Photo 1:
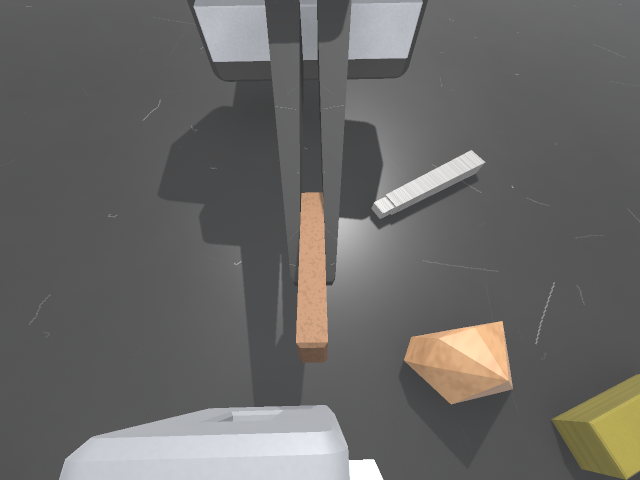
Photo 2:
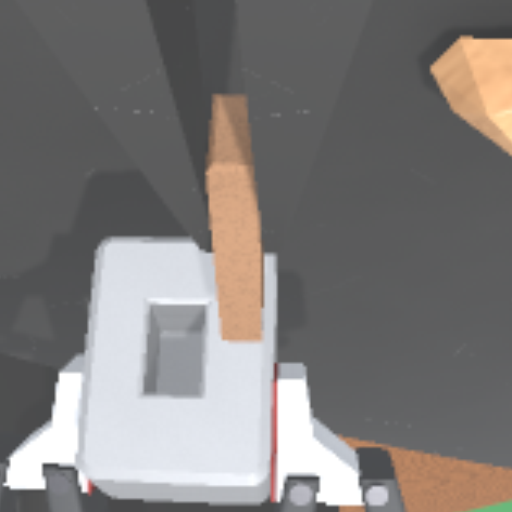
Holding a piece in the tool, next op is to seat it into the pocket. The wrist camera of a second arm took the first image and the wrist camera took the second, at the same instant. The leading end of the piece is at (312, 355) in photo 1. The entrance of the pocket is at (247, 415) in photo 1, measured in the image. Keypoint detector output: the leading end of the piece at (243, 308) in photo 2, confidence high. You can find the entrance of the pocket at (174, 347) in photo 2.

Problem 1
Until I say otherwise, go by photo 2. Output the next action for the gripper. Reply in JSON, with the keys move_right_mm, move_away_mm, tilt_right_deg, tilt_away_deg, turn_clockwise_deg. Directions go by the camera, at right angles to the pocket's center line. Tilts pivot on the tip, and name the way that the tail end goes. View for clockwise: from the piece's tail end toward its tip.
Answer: {"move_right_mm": -14.2, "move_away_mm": -0.5, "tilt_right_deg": -3, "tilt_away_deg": -10, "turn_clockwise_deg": 0}
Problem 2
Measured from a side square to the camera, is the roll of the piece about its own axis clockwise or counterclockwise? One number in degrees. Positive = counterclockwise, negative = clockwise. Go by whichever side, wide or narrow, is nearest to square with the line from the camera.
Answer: -5
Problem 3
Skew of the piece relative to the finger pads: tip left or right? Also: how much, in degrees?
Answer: 0°
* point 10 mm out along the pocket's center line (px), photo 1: (251, 362)
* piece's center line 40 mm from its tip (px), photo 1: (312, 227)
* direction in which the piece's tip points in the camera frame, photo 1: [0.01, 0.79, -0.61]
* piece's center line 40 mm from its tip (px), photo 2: (237, 171)
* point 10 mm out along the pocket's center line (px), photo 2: (168, 331)
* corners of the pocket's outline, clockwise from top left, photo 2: (149, 302), (205, 303), (200, 394), (142, 392)
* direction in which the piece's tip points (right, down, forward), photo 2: [0.00, 0.64, 0.77]
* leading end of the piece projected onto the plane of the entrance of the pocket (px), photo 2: (246, 328)
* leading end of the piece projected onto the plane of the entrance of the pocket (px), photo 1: (313, 411)
